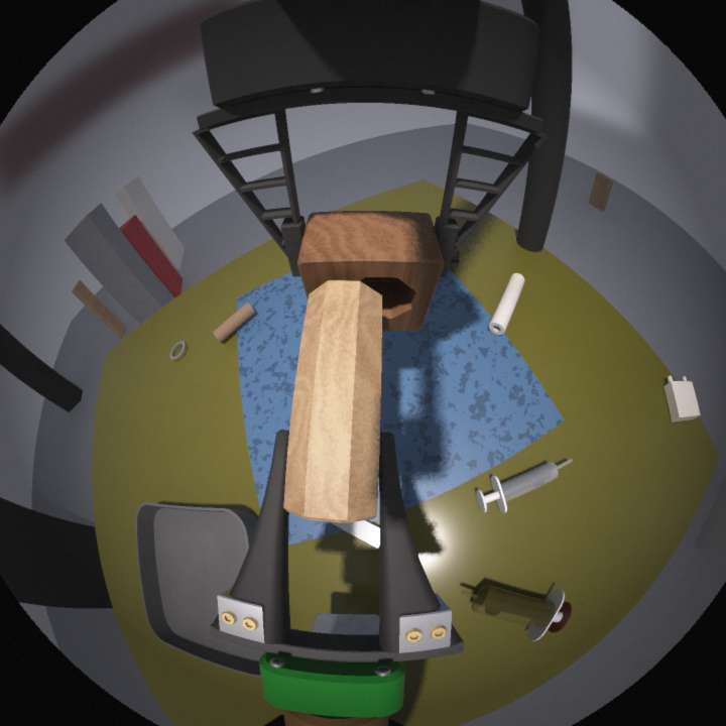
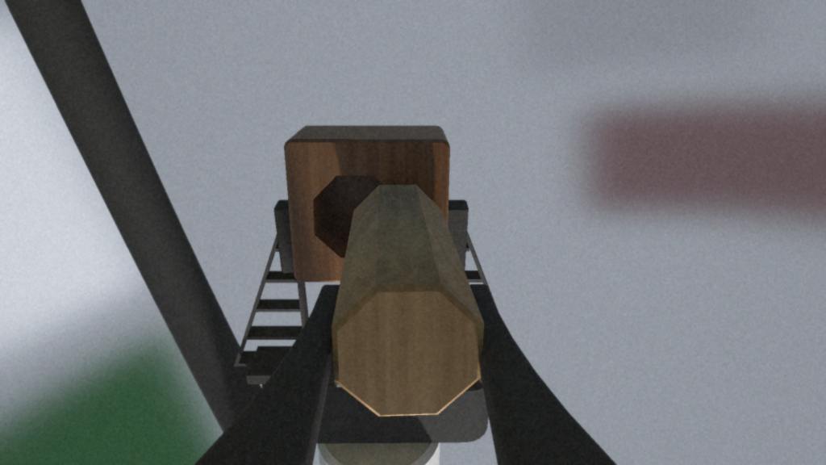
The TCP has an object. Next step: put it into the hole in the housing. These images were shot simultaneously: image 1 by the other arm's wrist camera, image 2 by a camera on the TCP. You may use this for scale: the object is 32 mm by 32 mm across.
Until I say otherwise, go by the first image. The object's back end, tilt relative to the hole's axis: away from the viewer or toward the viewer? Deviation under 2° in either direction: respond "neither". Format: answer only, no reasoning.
neither
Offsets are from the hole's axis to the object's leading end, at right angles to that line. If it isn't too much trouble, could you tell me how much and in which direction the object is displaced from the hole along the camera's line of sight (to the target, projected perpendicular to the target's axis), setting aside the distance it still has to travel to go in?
2.3 mm toward the camera
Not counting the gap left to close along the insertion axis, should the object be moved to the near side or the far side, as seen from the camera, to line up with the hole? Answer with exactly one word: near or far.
far
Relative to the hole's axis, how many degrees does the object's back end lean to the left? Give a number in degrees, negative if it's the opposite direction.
2
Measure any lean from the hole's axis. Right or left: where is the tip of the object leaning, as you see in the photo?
right
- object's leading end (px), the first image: (346, 301)
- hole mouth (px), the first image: (379, 300)
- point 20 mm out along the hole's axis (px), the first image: (380, 337)
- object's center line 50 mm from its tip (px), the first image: (337, 410)
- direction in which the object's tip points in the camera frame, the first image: [0.04, -0.91, 0.41]
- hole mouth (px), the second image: (356, 217)
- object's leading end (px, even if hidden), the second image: (397, 226)
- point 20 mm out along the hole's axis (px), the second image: (351, 236)
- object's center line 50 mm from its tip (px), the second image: (402, 280)
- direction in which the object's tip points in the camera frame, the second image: [-0.05, -0.32, 0.95]
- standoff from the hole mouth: 2.3 mm
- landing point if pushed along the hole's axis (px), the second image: (397, 223)
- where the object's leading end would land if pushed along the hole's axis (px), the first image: (346, 297)
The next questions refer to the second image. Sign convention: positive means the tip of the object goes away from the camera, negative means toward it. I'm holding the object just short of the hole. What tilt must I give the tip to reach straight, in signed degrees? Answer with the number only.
-2
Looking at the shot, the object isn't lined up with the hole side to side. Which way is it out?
Right
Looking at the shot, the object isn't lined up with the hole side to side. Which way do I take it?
Left
